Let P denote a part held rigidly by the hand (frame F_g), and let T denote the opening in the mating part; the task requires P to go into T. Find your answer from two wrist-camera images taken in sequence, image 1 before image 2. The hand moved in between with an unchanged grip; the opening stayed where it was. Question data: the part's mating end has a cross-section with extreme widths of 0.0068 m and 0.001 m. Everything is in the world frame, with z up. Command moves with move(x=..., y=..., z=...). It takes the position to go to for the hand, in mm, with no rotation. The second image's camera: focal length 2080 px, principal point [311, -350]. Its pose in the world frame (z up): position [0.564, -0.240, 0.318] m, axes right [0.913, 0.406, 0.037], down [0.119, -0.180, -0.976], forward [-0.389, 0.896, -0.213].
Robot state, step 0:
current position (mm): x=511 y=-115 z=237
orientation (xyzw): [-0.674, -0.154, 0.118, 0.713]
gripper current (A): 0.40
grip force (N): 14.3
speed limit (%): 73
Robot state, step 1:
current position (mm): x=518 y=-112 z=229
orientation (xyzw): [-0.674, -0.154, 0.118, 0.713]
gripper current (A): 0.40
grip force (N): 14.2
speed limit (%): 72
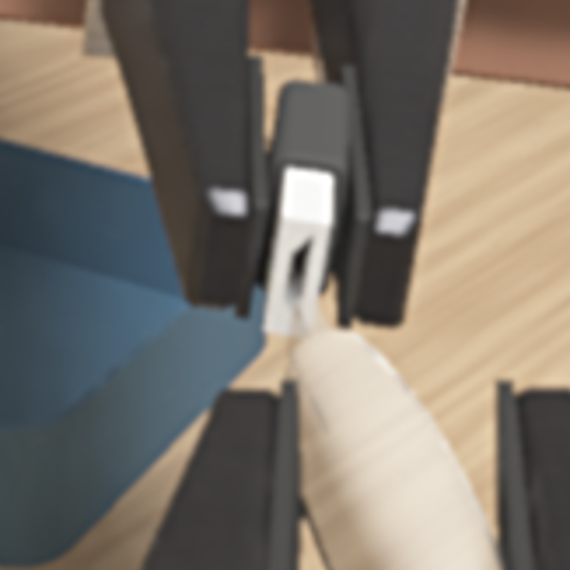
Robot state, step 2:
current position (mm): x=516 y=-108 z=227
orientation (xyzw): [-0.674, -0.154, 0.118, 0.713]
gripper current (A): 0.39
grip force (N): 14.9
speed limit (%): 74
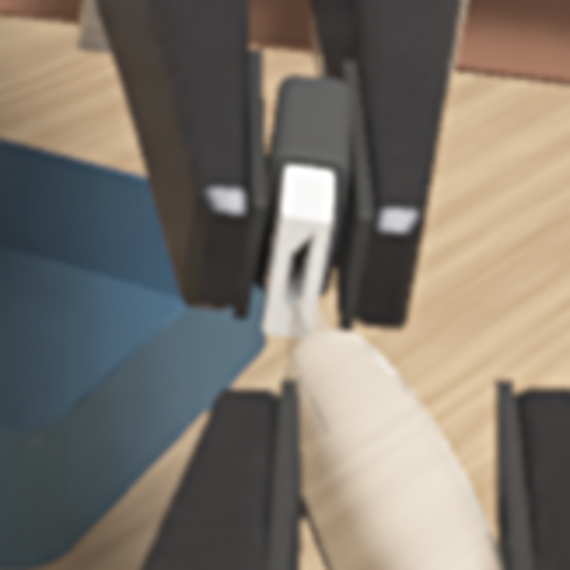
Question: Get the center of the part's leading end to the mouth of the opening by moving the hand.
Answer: move(x=512, y=-100, z=226)

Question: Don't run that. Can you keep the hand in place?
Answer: move(x=516, y=-108, z=227)
